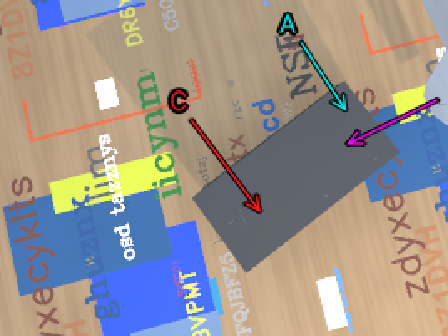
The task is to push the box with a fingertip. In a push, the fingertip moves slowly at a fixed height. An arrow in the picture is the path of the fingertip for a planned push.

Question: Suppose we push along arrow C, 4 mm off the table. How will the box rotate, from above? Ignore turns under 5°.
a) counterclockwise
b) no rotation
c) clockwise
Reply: a
